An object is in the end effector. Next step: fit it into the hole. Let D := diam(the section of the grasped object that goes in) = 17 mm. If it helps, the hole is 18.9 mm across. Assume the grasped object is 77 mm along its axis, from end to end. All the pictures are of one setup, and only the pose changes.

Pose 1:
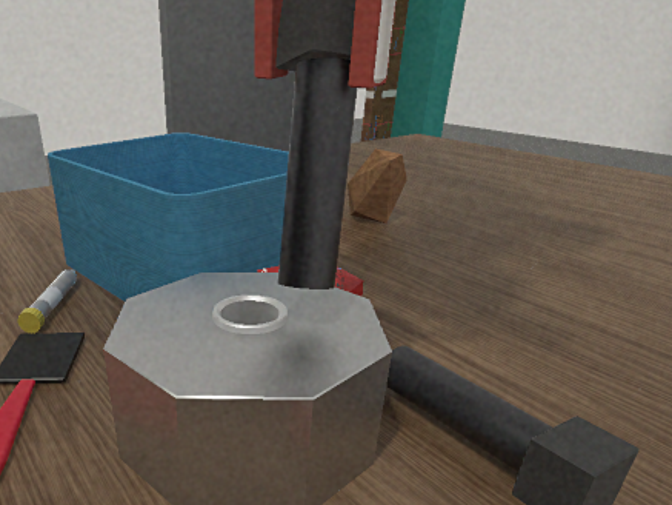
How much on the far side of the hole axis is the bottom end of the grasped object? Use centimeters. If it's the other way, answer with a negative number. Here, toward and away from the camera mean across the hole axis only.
-0.32

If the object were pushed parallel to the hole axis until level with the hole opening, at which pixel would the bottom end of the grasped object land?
(303, 315)

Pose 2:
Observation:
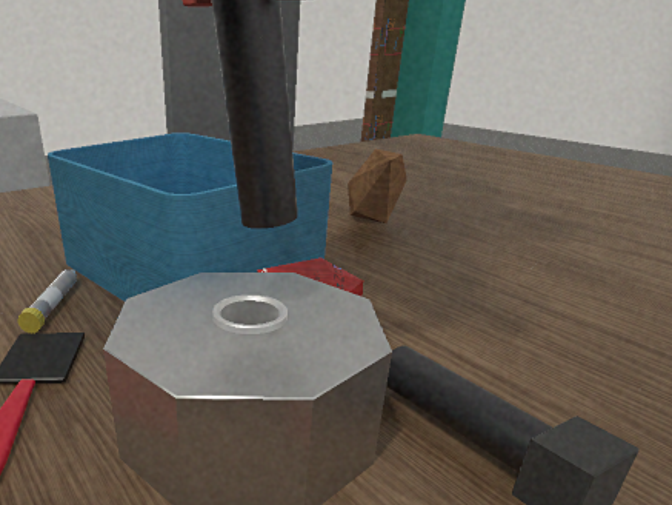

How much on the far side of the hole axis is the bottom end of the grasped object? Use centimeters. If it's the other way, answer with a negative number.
0.69

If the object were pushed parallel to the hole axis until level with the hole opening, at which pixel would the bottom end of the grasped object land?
(267, 300)
